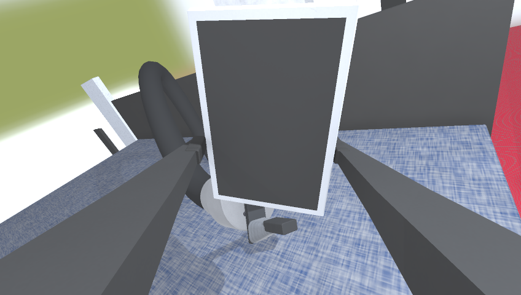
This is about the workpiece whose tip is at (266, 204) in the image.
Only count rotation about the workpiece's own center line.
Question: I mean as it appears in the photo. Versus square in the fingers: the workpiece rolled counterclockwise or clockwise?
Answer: Clockwise
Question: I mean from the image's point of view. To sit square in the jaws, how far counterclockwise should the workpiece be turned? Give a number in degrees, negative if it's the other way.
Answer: 16
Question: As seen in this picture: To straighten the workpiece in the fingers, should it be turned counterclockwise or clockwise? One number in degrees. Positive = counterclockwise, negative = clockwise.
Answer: 16
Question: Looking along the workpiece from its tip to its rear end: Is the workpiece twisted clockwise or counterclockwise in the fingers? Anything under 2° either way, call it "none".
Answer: Counterclockwise
